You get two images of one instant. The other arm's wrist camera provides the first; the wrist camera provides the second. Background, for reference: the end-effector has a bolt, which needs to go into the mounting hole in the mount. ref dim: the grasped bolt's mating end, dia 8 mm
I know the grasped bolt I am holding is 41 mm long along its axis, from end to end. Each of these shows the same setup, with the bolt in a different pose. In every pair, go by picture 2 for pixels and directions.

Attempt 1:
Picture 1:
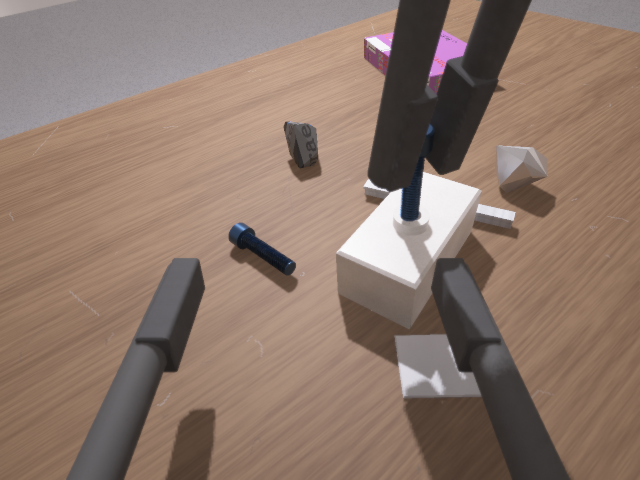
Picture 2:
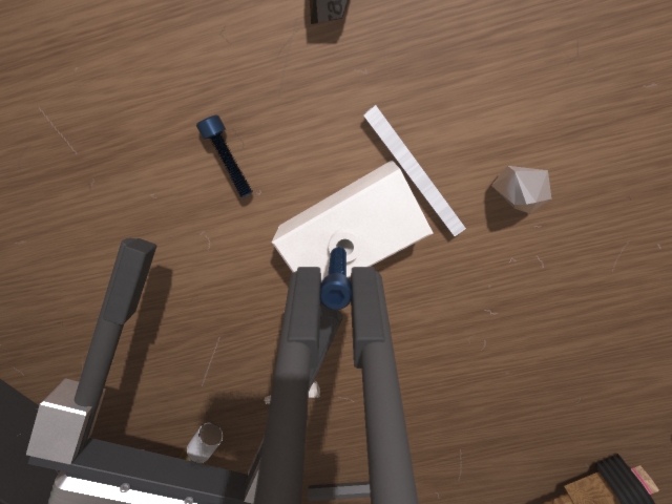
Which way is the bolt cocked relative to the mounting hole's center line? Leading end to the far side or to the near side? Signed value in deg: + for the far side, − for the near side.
0

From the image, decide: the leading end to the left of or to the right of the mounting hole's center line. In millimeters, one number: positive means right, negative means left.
-3.1

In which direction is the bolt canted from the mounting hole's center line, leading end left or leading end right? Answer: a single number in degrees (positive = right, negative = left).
2

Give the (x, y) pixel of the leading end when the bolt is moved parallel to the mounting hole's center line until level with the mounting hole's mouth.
(338,252)

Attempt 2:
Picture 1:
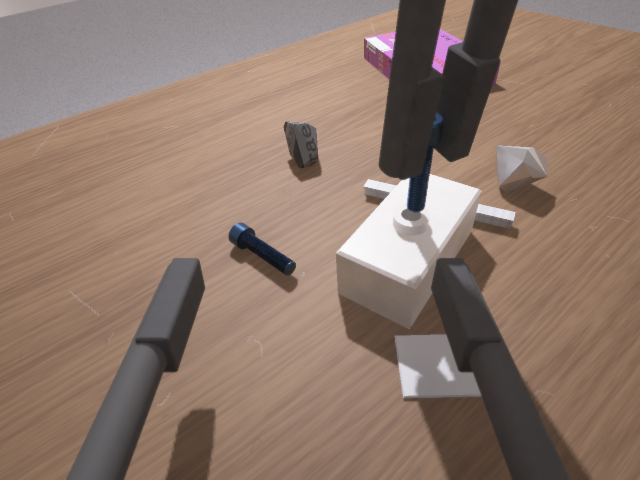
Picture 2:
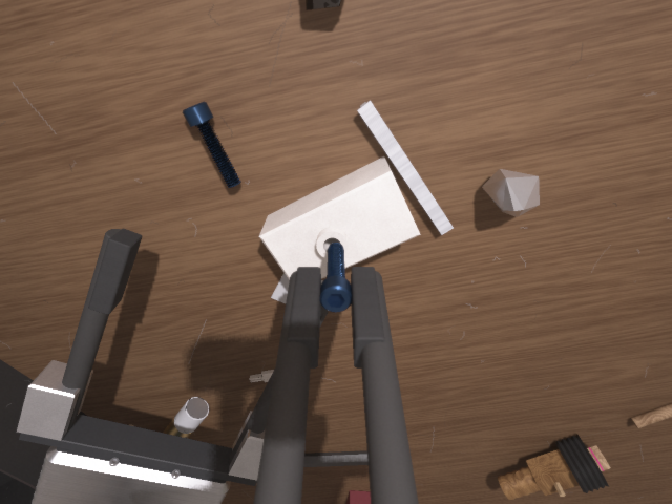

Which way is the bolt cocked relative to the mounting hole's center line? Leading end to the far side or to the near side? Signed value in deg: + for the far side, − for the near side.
0

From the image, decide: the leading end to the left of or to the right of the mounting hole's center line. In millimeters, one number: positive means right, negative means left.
1.8

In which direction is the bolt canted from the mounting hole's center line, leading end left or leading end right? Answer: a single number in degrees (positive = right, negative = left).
0

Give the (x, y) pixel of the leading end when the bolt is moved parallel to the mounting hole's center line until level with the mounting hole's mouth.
(336,245)
